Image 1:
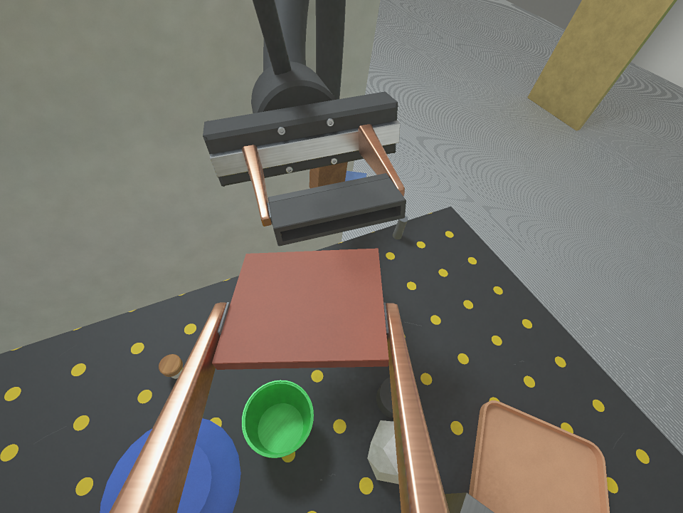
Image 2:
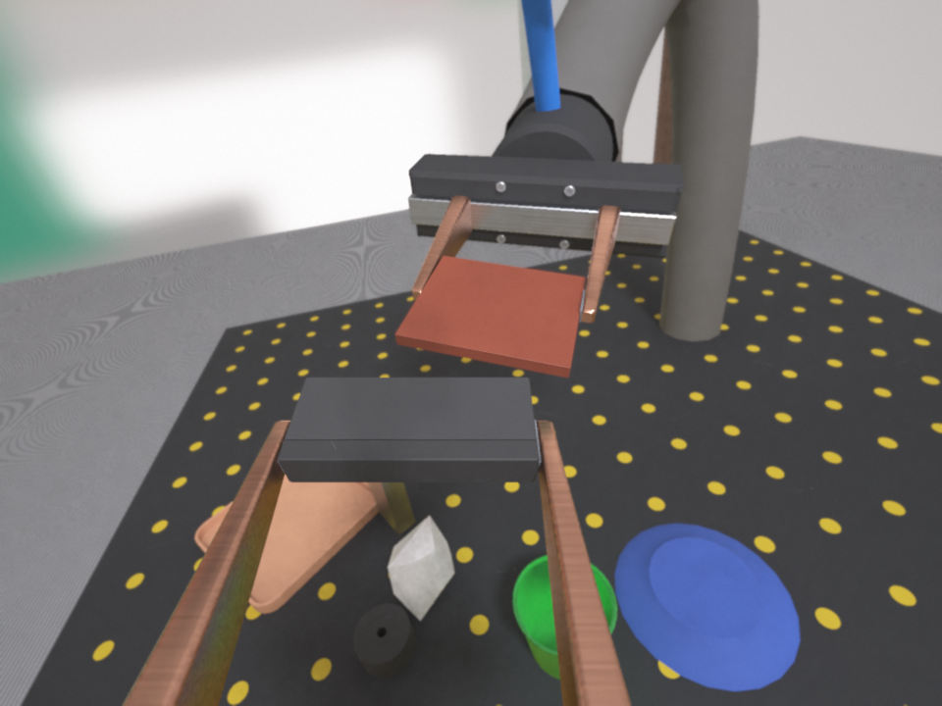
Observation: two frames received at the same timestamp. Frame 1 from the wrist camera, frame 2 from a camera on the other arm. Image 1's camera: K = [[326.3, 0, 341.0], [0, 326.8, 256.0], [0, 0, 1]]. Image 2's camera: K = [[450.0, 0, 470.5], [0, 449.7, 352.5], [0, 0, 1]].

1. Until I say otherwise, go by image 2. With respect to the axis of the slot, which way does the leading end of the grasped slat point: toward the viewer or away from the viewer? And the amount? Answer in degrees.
0°
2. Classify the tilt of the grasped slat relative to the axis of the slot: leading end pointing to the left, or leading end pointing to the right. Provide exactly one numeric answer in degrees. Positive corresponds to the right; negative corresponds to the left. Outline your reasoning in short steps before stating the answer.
Leading end at [479, 355]
50 mm back along its center line: [509, 277]
If it were straight, that would be at [477, 272]
The difference has a component of 31.9 px to the right
At about 2.36 px/mm, that's 31.9 / 2.36 = 13.5 mm
Its back end leans asin(13.5 / 50) = 16° that way, so its leading end points to the left
Answer: -16
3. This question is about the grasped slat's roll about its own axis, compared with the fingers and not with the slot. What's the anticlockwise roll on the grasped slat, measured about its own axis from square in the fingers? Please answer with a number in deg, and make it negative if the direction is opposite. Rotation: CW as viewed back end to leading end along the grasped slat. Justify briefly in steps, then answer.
Across its leading end, its midline runs from [395, 339] to [569, 373]
Square in the fingers, that would run from [396, 343] to [570, 369]
So it's rolled about 3° anticlockwise
Answer: 3
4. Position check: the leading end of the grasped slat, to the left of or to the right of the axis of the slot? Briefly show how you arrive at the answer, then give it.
Leading end at [479, 355], slot at [418, 389]
Gap along the axis ≈ 16.4 mm
Pushed straight in, it lands at [479, 392]
Its miss has a component of 61.1 px to the right
Scale that way ≈ 3.15 px/mm
Offset = 61.1 / 3.15 = 19.4 mm
Answer: right
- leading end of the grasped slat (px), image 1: [312, 254]
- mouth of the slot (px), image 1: [342, 223]
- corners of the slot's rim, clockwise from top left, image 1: [280, 231], [401, 205], [400, 215], [282, 241]
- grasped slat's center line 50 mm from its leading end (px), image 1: [301, 352]
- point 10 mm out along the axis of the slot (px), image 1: [347, 235]
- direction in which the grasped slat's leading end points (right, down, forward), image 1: [0.01, -0.71, 0.71]
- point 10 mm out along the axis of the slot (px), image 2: [421, 366]
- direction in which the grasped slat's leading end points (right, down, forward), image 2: [-0.27, 0.66, -0.70]
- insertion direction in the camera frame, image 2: [0.00, 0.70, -0.71]
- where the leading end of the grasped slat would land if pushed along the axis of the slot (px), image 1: [305, 233]
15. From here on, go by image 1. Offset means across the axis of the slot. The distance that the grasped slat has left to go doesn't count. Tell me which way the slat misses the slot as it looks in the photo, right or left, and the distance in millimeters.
Left, 19.3 millimeters
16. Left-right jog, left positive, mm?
-19.3 mm
